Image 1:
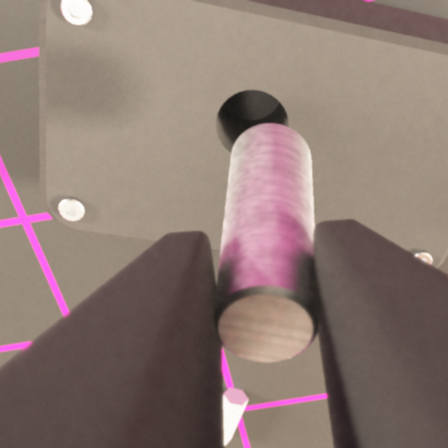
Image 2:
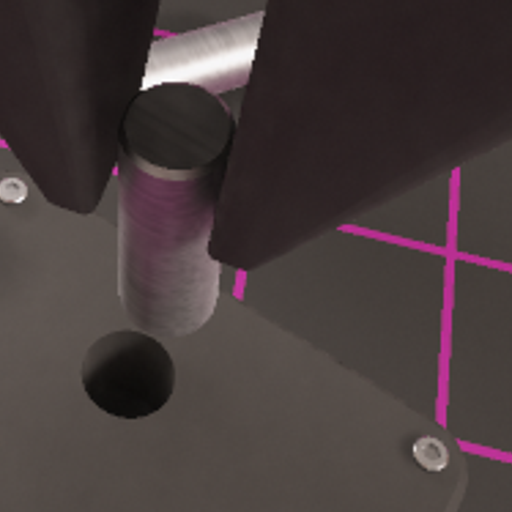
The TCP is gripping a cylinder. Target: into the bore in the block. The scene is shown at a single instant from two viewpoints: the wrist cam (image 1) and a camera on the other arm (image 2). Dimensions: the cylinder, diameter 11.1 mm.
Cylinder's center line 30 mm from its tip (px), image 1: [266, 302]
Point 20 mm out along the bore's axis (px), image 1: [256, 184]
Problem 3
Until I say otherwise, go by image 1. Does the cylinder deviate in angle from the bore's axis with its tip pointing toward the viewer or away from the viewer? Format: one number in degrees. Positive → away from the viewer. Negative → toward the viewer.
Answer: -5.1
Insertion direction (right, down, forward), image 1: [-0.09, -0.62, 0.78]
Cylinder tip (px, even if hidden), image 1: [271, 157]
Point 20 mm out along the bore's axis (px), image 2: [145, 289]
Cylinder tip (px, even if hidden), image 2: [168, 294]
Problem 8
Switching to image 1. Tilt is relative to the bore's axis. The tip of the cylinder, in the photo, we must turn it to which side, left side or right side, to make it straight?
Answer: left
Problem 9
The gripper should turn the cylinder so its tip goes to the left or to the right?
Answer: So the tip goes to the left.
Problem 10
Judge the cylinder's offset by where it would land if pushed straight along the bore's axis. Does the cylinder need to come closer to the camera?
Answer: No.
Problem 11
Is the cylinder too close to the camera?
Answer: Yes.
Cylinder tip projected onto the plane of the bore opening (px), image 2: [152, 364]
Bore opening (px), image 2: [128, 373]
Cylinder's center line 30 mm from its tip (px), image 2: [175, 150]
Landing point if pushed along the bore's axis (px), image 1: [266, 111]
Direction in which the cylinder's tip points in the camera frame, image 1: [-0.02, -0.69, 0.72]
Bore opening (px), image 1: [252, 125]
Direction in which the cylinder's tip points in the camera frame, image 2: [0.01, 0.63, 0.78]
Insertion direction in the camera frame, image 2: [-0.09, 0.68, 0.73]
